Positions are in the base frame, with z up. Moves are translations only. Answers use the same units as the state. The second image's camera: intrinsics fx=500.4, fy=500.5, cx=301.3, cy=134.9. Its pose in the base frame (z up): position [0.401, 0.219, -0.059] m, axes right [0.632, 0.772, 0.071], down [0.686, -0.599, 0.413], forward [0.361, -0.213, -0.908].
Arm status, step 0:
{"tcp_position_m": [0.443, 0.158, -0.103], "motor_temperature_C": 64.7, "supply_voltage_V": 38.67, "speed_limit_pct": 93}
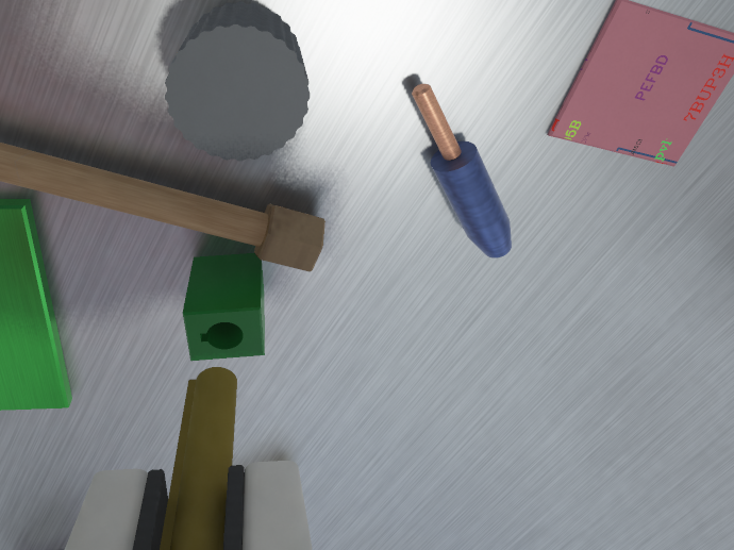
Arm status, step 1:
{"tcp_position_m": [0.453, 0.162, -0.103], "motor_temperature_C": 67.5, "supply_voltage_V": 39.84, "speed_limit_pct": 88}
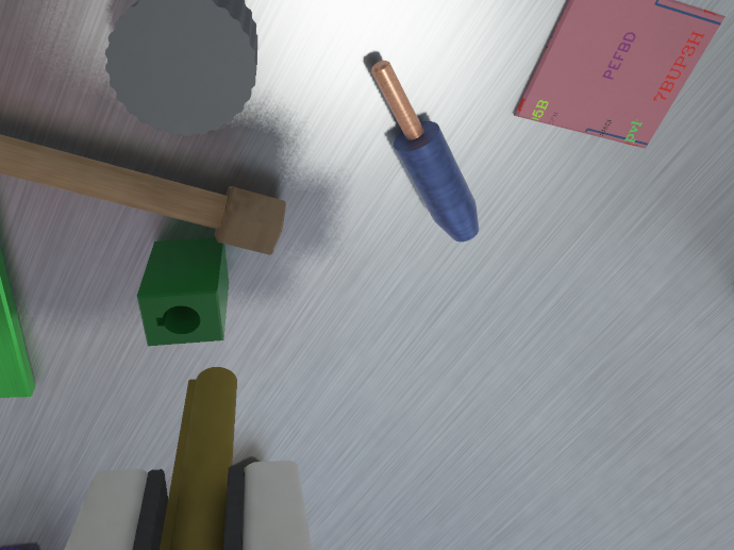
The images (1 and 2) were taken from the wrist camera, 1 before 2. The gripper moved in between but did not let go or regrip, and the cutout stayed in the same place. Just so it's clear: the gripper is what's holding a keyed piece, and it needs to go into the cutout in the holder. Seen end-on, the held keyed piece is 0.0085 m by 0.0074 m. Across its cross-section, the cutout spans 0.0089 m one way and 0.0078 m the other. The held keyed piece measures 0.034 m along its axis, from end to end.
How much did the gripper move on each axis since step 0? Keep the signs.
[0.010, 0.004, 0.000]
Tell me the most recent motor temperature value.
67.5 C
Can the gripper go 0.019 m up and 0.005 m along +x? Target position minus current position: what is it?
[0.005, 0.000, 0.019]
